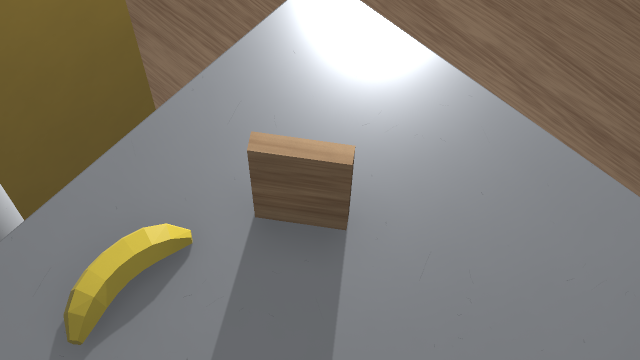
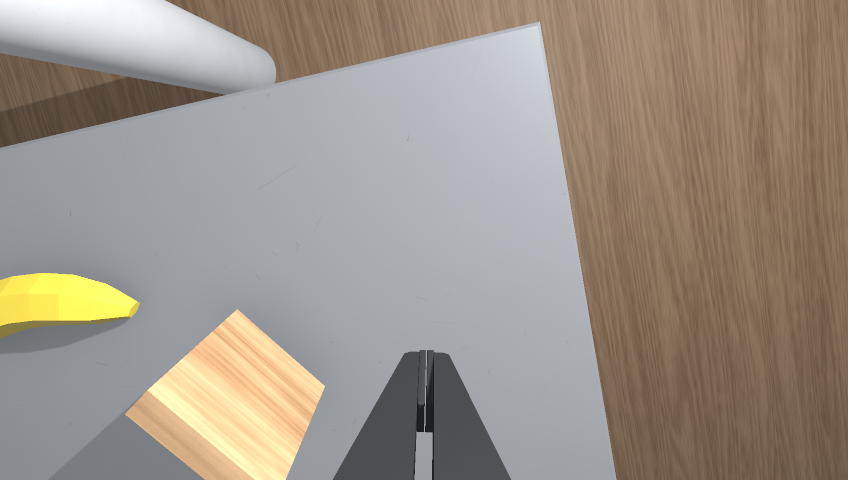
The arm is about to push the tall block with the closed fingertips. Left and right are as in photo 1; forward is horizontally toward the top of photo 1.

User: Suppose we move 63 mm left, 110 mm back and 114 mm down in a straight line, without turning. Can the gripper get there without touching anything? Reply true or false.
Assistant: false
